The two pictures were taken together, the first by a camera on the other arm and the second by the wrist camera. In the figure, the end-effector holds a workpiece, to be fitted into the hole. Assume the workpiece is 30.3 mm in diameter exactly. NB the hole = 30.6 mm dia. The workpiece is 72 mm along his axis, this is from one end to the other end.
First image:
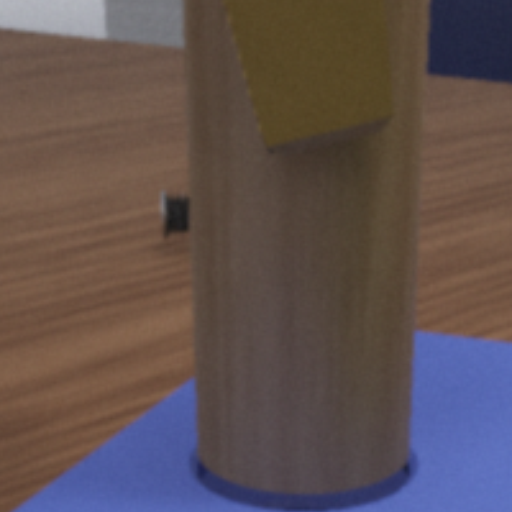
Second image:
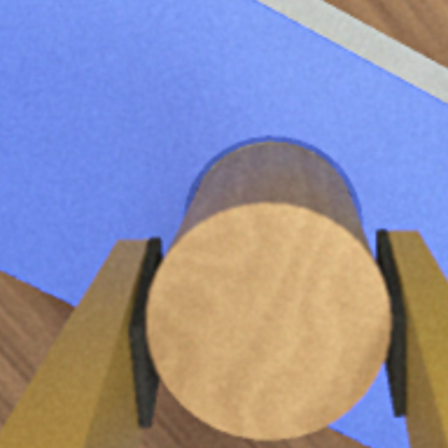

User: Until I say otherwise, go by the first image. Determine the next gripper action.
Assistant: It's lined up and straight, so slide it straight in.
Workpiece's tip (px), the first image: [302, 446]
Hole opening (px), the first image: [302, 459]
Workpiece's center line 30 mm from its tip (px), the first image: [303, 242]
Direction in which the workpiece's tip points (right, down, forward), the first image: [0.04, 0.91, 0.40]
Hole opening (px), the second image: [273, 226]
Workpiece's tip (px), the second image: [273, 228]
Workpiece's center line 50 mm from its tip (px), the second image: [271, 287]
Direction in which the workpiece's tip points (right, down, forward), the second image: [-0.06, -0.26, 0.96]
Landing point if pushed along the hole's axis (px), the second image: [273, 226]
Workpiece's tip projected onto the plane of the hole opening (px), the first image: [302, 460]
